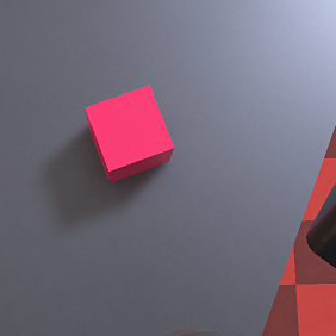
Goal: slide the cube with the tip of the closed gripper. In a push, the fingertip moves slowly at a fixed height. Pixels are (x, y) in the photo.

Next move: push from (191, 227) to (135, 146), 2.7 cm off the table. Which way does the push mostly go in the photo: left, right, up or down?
up

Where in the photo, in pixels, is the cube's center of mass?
(128, 135)

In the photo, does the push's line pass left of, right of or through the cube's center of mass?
Through it

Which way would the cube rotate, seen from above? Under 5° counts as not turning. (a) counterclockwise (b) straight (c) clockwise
b
